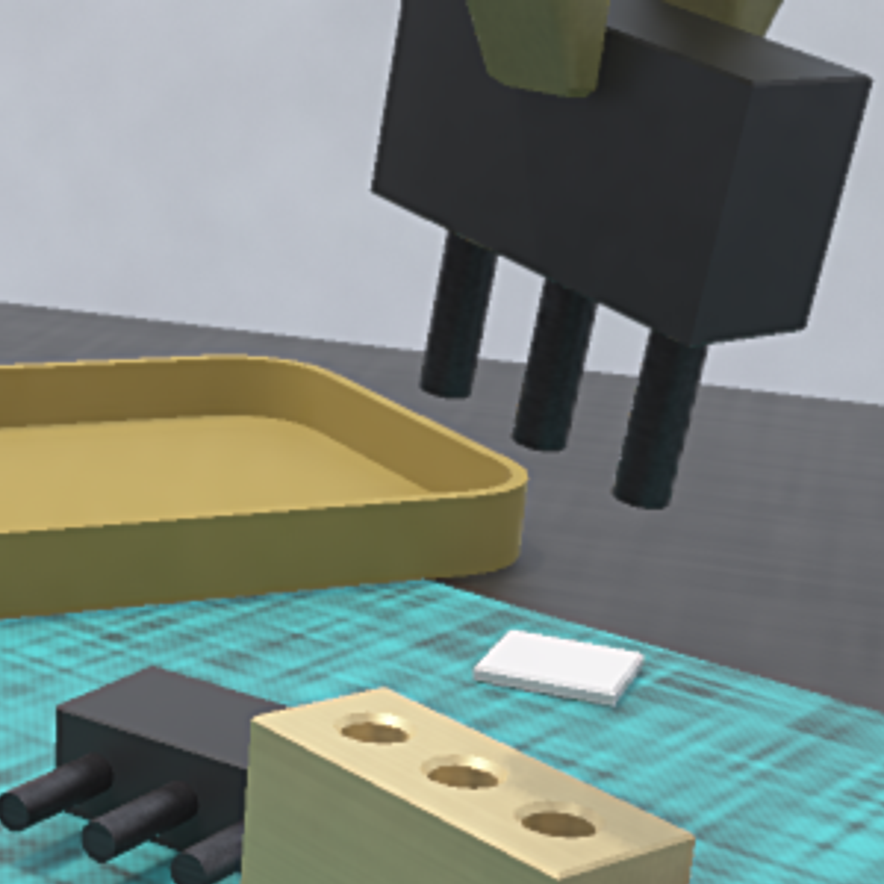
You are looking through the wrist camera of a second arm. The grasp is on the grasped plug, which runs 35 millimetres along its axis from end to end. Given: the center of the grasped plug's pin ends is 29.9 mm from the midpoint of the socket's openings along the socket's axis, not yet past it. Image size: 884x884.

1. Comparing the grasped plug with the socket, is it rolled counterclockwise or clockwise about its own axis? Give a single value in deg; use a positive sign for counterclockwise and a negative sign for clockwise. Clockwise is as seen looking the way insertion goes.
0
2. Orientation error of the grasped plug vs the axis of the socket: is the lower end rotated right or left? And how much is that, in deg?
left, 5°
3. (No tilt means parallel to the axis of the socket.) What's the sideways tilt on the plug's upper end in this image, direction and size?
Right, 5°
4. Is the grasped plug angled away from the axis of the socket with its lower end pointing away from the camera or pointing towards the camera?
away
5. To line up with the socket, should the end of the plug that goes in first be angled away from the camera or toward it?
toward
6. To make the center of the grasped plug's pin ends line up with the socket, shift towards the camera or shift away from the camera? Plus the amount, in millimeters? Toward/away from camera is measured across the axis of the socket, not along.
towards, 1 mm
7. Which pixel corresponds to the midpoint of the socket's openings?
[463, 771]
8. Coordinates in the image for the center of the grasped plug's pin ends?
[538, 441]
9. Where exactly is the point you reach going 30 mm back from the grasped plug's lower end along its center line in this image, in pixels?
[617, 74]
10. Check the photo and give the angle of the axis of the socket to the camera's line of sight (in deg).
68°
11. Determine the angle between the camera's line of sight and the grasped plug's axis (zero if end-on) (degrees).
70°
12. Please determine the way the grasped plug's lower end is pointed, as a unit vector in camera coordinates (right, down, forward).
[-0.13, 0.84, 0.52]
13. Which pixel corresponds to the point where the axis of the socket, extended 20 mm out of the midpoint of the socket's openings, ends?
[487, 553]
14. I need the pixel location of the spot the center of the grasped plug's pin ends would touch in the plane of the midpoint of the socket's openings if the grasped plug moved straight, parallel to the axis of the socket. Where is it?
[501, 772]
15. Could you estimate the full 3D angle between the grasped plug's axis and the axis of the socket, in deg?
8°
